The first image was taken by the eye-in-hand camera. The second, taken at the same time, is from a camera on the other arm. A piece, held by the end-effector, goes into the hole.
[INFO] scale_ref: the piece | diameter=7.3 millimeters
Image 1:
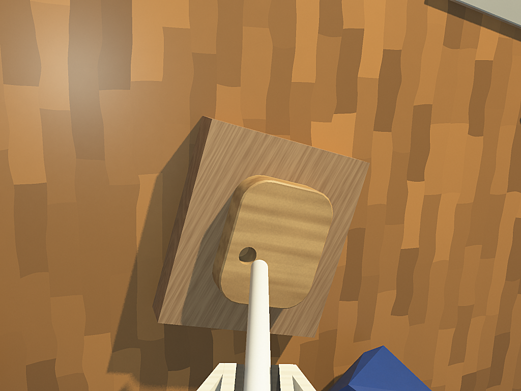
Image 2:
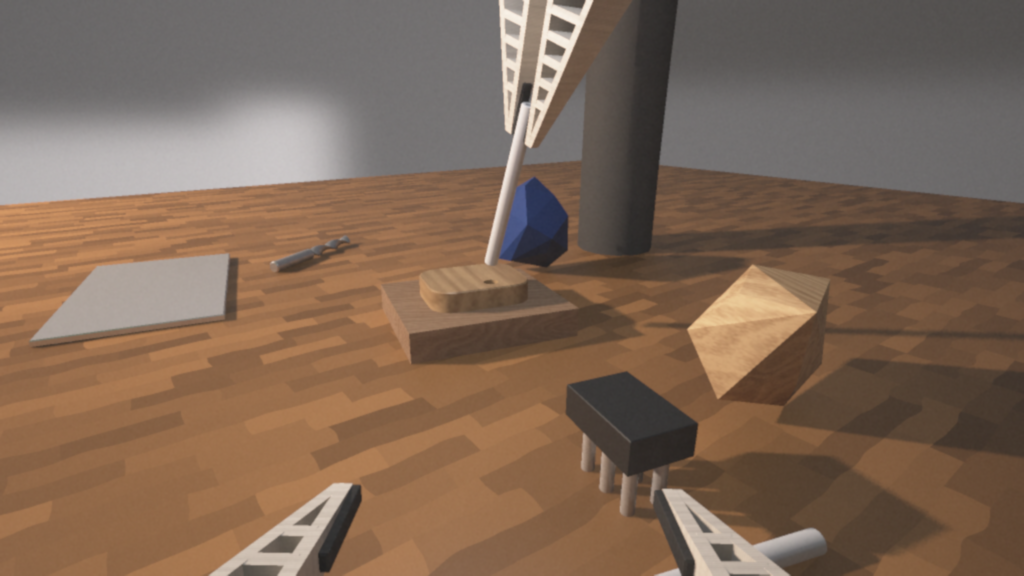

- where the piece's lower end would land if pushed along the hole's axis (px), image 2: (491, 280)
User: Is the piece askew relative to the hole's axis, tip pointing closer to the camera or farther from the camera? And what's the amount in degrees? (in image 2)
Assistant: farther, 17°
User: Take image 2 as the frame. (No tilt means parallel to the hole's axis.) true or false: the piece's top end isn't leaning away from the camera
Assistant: true
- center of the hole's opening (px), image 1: (247, 255)
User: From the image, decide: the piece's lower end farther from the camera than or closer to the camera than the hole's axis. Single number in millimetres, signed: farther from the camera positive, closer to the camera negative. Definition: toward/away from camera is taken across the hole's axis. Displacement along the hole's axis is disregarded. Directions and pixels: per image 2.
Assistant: 1.9
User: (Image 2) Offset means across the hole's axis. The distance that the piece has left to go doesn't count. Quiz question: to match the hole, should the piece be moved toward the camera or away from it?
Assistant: Toward it
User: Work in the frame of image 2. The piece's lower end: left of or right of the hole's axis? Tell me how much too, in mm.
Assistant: right, 0.4 mm
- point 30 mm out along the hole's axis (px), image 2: (490, 230)
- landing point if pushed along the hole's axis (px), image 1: (250, 258)
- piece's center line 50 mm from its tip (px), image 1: (258, 328)
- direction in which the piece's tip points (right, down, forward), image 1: [0.01, -0.24, 0.97]
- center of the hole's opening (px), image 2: (490, 281)
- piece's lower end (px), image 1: (259, 267)
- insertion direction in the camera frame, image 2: [0.00, 0.94, 0.34]
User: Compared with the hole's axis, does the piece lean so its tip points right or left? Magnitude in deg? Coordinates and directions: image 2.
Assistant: left, 12°
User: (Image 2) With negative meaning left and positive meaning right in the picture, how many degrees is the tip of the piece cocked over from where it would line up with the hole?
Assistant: -12°
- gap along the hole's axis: 11.1 mm
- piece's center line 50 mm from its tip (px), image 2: (510, 181)
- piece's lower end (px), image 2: (491, 262)
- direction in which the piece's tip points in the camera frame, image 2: [-0.22, 0.78, 0.58]
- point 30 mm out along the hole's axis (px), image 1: (273, 282)
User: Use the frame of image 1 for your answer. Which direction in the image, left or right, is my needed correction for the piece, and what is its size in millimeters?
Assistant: Left, 1.3 mm
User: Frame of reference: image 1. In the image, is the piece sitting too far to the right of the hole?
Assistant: Yes
